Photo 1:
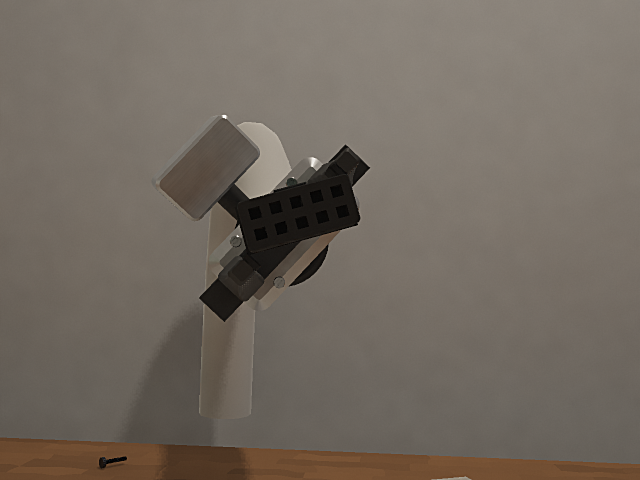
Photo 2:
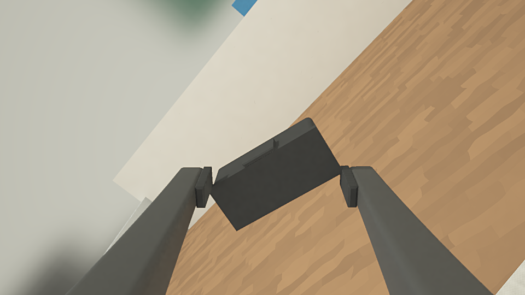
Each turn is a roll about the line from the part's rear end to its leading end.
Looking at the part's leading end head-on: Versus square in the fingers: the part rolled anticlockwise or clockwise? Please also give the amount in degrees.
31 degrees clockwise

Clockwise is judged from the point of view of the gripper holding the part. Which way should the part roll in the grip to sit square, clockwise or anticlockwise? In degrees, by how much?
31 degrees clockwise

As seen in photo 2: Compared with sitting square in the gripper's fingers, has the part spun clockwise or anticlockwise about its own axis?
anticlockwise
